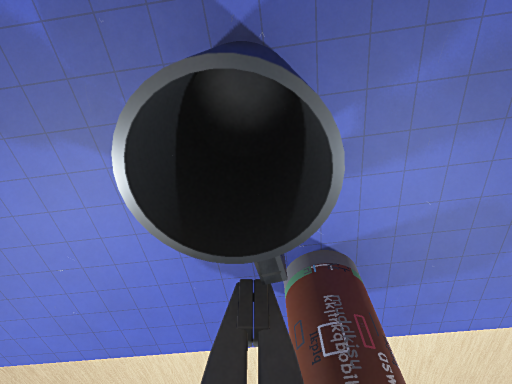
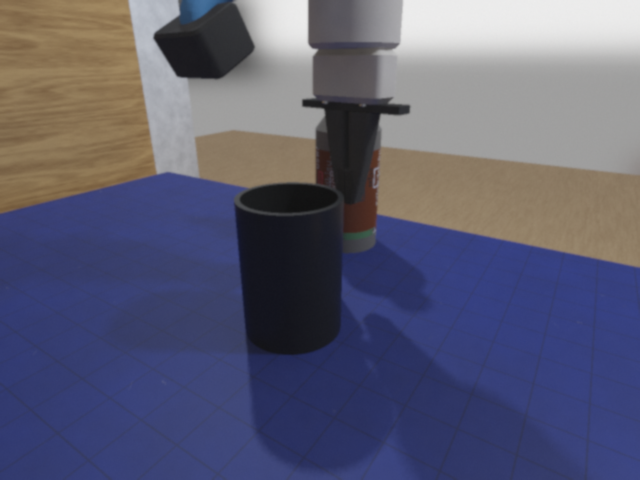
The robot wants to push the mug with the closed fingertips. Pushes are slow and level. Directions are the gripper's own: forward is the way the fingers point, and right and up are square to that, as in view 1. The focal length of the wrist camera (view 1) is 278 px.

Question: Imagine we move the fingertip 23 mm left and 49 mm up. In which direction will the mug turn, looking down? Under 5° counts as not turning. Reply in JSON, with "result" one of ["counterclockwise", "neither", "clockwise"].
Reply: {"result": "clockwise"}
